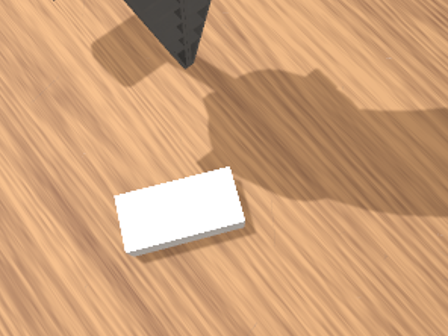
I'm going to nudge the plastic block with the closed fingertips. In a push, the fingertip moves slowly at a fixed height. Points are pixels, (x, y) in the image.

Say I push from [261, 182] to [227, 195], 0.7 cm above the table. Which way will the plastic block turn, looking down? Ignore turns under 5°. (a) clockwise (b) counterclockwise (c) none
c
